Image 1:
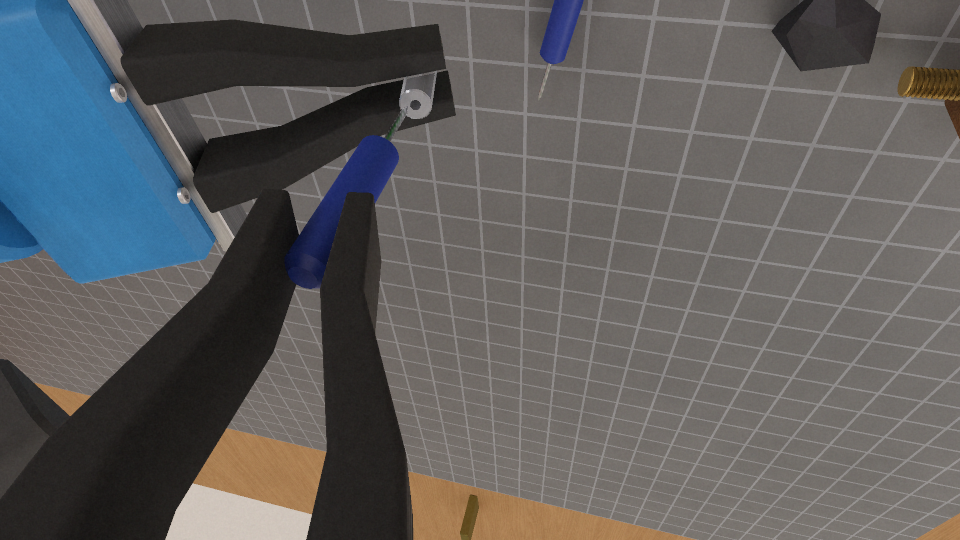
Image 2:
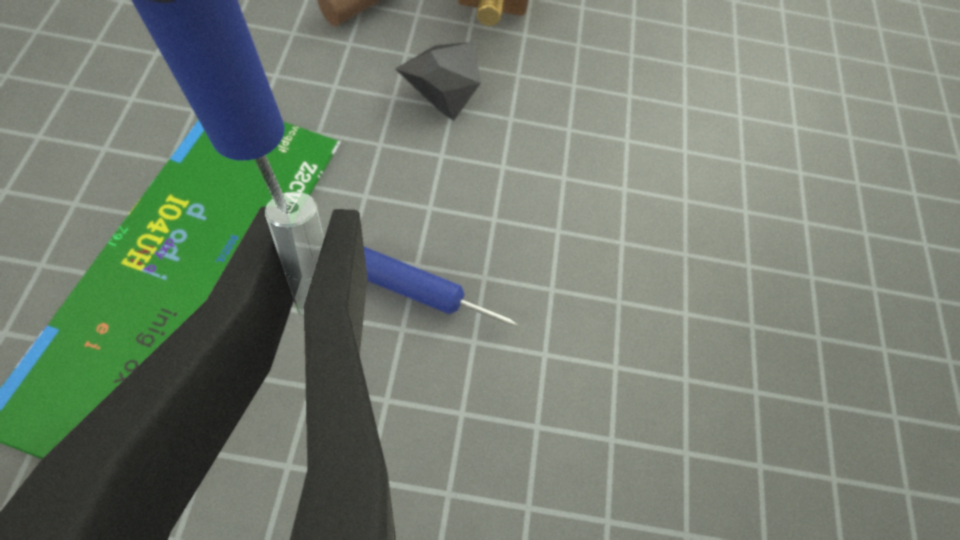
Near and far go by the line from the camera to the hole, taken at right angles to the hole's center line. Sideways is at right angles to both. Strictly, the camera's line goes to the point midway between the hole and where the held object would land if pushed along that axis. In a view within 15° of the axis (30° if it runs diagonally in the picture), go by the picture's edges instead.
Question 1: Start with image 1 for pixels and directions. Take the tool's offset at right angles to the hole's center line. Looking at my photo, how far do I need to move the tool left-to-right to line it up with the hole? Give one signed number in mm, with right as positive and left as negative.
+2.0 mm
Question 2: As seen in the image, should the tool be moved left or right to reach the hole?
Right
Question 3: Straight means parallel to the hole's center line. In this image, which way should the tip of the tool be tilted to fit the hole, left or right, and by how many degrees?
Left, 12 degrees
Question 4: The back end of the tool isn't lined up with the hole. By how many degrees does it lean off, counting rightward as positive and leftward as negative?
-12°
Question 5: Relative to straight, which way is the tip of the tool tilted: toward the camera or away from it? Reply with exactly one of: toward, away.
toward
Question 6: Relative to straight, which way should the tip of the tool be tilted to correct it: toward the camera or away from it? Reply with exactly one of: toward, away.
away
